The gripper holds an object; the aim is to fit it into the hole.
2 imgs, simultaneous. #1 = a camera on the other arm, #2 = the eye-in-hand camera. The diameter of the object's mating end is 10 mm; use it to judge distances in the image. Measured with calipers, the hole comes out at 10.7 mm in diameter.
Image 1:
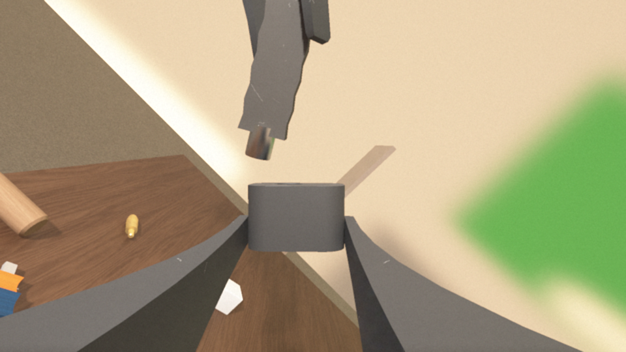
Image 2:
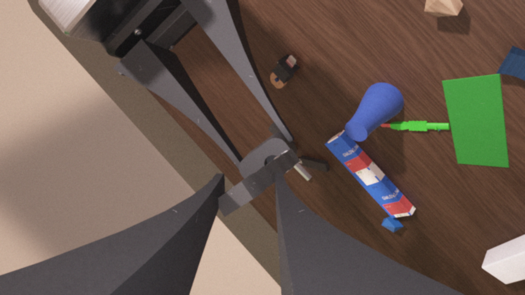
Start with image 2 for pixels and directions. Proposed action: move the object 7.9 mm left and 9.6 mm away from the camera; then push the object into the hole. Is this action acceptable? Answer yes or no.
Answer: No. Swing the object's back end 15 degrees right and 8 degrees towards the camera, pivoting on its tip. Then make that move, and slide it straight in.
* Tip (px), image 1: (257, 156)
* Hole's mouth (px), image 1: (288, 183)
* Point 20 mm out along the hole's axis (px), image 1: (289, 131)
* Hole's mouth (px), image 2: (273, 164)
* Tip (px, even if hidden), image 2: (289, 158)
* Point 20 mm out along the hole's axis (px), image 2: (268, 173)
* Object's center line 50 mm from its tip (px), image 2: (245, 190)
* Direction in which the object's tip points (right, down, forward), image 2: [0.44, -0.23, 0.87]
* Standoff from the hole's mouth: 10.2 mm
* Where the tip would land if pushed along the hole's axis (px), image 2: (290, 154)
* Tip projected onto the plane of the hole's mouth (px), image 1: (257, 183)

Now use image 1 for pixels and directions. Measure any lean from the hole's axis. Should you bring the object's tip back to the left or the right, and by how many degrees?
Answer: The right, 13°

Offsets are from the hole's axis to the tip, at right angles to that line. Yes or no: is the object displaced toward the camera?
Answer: No

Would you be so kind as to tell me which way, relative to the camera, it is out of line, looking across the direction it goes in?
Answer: Away from the camera
